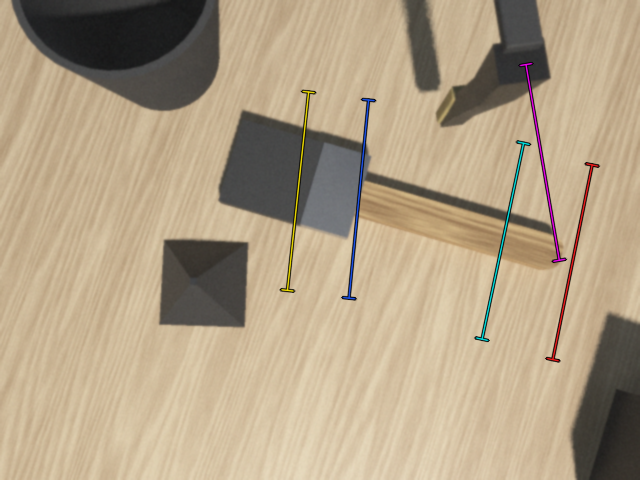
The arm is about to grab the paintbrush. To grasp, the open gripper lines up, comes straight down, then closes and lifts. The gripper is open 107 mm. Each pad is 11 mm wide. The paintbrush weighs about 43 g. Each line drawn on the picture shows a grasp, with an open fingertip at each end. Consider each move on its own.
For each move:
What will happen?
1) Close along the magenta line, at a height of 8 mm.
A finger hits the paintbrush on the way in.
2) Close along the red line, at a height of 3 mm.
The fingers miss it, and close on air.
